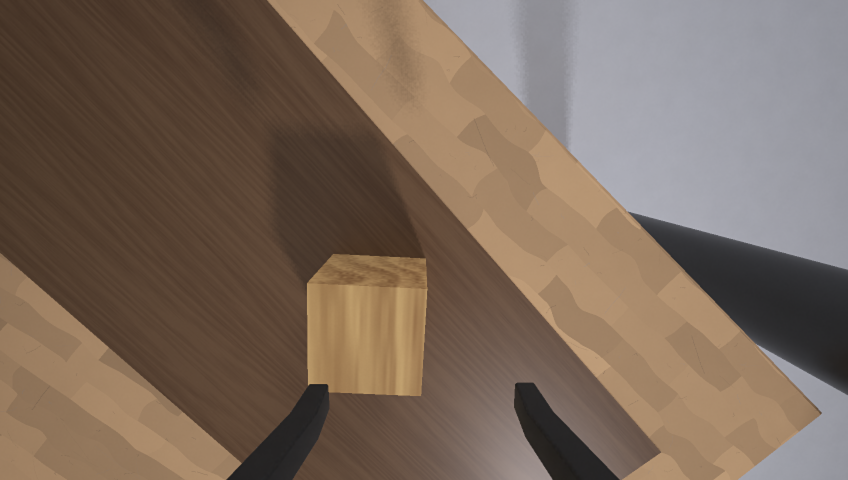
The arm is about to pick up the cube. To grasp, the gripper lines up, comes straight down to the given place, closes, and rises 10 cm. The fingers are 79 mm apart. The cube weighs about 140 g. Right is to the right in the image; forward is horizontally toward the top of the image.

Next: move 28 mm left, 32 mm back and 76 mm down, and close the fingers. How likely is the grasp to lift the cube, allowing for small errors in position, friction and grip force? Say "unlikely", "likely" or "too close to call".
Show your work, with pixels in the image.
Open fingertips: [315, 370] and [439, 369]
Their height above the table: 28 mm
Way in: clear.
The fingers overlap it by 33 mm from their tips.
They meet a corner or a slope.
That's too steep for friction to hold.
Answer: unlikely
